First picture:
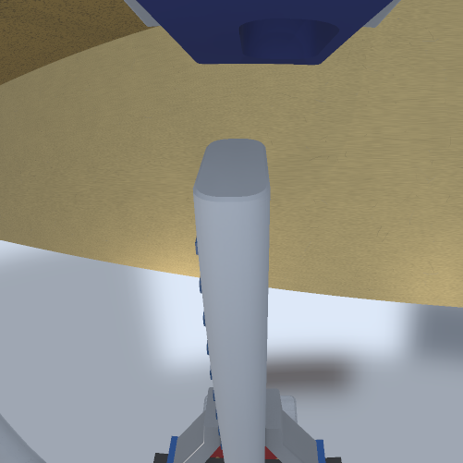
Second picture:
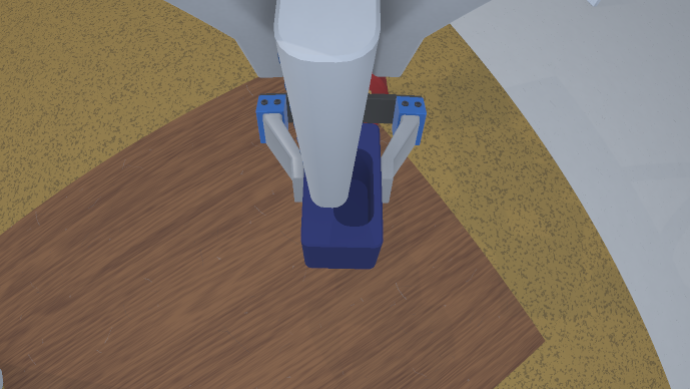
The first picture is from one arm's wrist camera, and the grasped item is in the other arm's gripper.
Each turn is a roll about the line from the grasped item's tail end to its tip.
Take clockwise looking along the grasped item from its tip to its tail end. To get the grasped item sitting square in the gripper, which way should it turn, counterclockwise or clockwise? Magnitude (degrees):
2.2° clockwise
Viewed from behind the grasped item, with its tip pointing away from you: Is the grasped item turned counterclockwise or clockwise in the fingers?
clockwise
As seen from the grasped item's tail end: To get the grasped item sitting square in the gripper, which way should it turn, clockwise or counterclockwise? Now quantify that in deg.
2.2° counterclockwise
